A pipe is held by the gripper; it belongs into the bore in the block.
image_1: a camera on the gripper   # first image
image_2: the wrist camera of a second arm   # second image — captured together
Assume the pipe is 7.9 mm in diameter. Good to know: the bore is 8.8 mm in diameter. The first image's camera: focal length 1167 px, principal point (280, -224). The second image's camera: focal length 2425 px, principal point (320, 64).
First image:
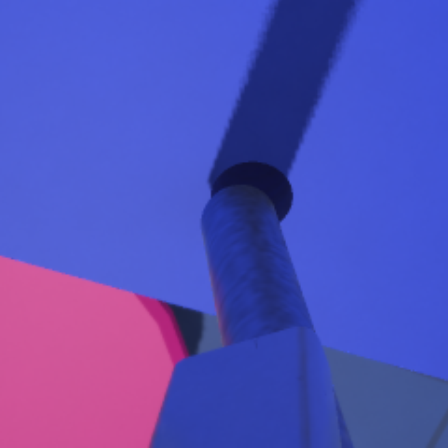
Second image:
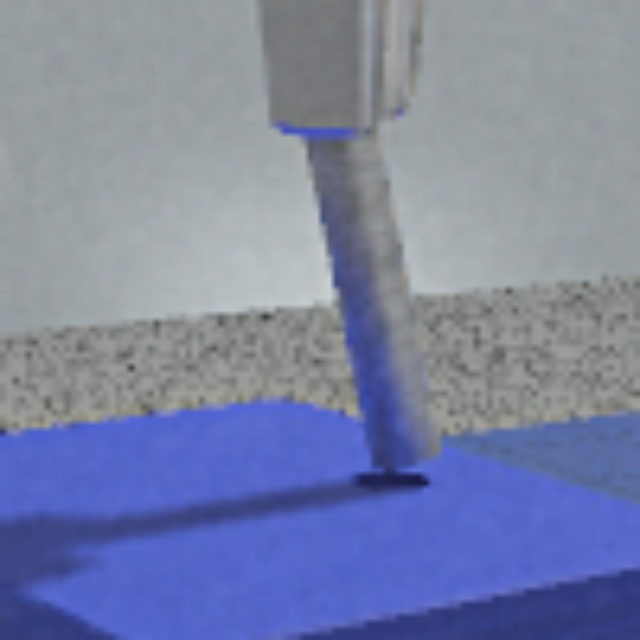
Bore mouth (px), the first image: (251, 197)
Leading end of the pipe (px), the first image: (238, 221)
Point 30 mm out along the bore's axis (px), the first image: (253, 428)
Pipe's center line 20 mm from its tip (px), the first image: (265, 325)
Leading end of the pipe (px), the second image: (406, 454)
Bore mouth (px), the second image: (390, 480)
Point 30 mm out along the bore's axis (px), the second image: (397, 202)
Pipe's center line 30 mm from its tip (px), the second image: (352, 186)
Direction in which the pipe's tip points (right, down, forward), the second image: [0.20, 0.97, 0.17]
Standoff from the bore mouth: 2.8 mm
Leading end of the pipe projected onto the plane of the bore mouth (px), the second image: (405, 481)
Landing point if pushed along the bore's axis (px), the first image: (238, 204)

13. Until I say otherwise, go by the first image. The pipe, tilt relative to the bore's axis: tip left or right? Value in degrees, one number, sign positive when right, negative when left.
-6.9

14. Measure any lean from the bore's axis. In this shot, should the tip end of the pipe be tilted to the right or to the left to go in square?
It should be tilted to the right.

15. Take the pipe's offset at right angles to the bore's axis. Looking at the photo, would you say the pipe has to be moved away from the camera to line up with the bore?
No

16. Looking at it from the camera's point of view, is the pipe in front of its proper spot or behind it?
behind

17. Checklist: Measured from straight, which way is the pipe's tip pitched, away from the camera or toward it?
The tip is pitched 12.0° away from the camera.

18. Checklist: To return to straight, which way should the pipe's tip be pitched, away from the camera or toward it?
The tip should be pitched 12.0° toward the camera.
